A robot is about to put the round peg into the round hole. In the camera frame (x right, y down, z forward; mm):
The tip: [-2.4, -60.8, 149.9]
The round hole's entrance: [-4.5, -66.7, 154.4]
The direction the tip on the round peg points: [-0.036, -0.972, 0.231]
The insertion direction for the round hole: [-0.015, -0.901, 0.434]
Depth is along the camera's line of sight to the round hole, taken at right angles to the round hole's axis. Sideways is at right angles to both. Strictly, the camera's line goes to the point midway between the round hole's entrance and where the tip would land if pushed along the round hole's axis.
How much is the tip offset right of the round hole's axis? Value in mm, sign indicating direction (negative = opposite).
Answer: 1.9
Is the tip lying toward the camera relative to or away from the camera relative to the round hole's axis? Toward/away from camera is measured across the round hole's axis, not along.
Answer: toward
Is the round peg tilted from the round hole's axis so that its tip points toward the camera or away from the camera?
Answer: toward
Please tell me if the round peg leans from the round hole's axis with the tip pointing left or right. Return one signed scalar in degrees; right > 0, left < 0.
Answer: -1
